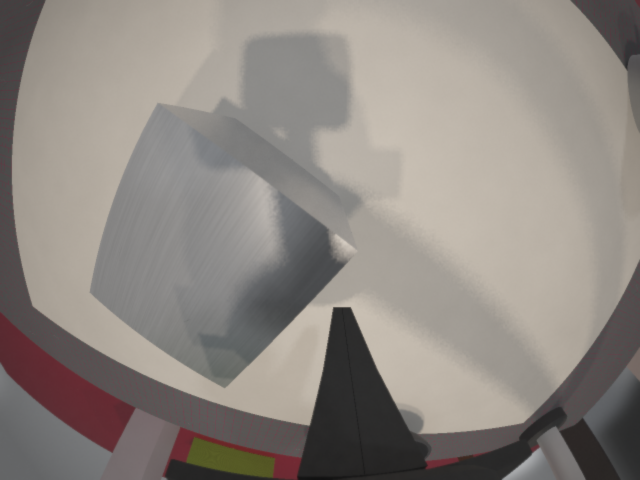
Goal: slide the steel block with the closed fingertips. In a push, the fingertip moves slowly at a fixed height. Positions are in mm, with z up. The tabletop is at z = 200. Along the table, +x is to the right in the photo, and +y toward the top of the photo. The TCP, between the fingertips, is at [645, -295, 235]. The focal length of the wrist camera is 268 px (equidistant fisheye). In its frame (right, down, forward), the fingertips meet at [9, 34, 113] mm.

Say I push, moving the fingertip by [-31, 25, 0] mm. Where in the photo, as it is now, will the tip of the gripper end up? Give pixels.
[265, 269]

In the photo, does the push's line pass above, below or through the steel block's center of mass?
Through it

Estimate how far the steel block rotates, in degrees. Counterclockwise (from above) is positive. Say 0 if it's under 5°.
0

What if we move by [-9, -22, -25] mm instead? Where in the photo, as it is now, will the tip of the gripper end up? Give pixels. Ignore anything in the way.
[320, 322]

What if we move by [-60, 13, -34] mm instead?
[226, 258]

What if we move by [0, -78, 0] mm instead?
[334, 413]

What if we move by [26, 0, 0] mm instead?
[398, 317]

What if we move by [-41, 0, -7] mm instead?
[250, 308]
